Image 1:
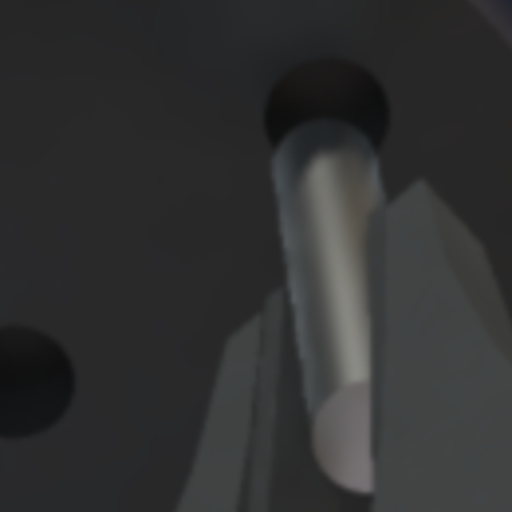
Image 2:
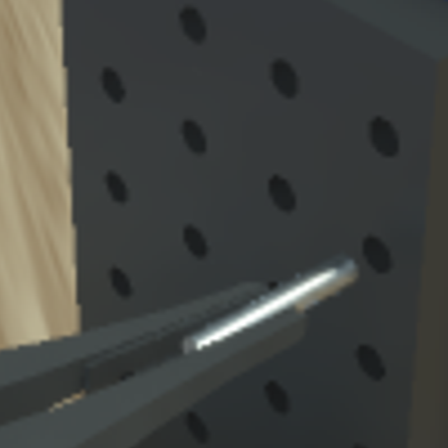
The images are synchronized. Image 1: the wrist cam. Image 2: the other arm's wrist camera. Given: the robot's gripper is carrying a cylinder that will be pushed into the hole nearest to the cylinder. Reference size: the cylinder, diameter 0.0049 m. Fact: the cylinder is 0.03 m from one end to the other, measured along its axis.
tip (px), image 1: [324, 167]
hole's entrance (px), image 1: [327, 117]
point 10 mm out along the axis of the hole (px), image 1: [341, 190]
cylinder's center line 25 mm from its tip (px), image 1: [365, 386]
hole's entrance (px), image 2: [376, 254]
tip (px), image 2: [346, 268]
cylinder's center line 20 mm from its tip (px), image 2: [245, 324]
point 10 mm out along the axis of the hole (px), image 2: [328, 281]
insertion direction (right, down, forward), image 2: [0.71, -0.38, 0.59]
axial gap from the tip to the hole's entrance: 0.0058 m
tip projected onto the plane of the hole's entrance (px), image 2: [373, 252]
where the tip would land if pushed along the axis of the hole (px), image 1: [316, 125]
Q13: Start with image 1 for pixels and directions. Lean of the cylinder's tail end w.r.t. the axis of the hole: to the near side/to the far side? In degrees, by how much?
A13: 0 deg
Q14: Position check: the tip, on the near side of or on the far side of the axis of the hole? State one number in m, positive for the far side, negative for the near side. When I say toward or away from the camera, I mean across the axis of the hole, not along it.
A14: 0.0003
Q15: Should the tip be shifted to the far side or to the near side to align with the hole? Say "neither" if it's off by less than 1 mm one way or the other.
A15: neither
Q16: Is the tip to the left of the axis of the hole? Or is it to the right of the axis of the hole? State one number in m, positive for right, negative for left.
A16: -0.0006
